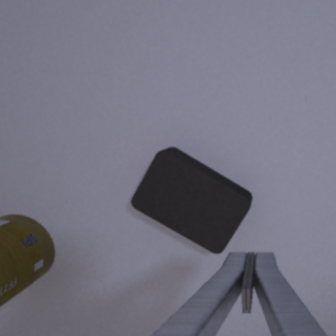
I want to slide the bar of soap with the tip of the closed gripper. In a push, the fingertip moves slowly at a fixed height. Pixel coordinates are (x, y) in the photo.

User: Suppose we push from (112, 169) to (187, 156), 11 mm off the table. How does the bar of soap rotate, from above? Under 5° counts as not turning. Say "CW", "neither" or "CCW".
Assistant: CW
